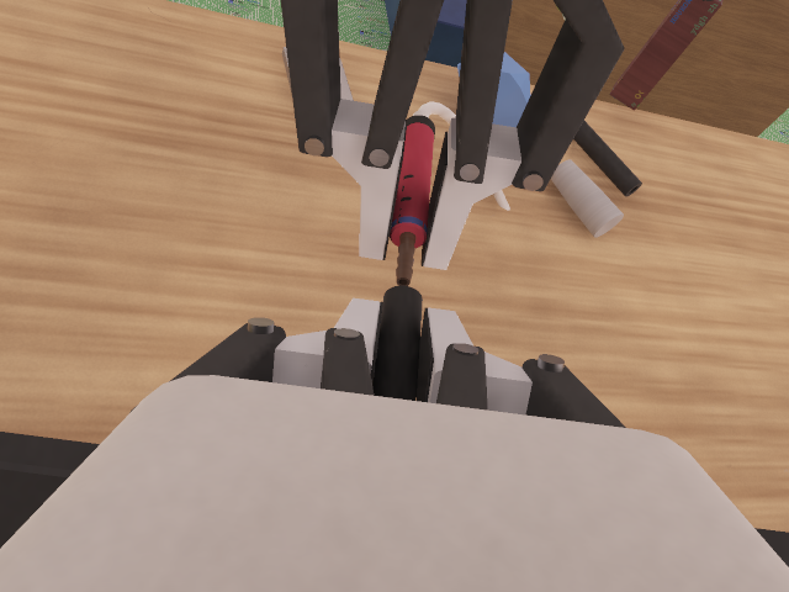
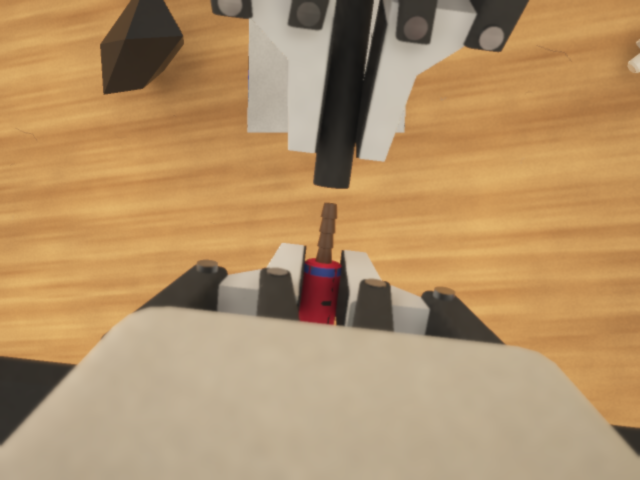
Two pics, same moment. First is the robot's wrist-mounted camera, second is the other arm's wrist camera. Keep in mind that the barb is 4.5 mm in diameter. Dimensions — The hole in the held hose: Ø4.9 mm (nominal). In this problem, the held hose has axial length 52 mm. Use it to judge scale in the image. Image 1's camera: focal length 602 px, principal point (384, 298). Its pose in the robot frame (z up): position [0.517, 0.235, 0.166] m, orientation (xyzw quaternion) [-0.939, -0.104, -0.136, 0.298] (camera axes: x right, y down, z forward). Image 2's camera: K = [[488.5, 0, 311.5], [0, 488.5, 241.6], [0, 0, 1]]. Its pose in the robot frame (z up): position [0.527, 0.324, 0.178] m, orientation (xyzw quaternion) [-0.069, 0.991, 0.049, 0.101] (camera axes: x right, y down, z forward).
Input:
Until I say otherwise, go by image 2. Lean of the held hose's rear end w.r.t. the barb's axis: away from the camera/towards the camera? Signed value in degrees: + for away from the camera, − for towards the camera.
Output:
-3.2

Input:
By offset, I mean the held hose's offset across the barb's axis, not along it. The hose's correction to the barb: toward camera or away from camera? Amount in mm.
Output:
Toward camera, 1.0 mm.

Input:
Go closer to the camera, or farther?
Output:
Closer.
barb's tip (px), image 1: (403, 282)
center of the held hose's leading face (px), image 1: (403, 298)
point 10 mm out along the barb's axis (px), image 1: (400, 313)
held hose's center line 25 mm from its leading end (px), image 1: (395, 382)
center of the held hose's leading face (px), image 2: (330, 186)
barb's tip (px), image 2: (330, 203)
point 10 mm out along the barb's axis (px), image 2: (335, 165)
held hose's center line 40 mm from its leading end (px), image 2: (351, 23)
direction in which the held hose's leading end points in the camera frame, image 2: [-0.11, 0.97, 0.22]
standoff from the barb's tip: 4.4 mm
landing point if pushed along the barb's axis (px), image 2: (328, 202)
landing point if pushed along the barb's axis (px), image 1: (404, 284)

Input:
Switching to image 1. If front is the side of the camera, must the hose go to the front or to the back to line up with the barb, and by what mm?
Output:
To the front, 1.0 mm.

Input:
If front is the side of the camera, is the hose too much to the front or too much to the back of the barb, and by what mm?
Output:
Too much to the back, 1.0 mm.
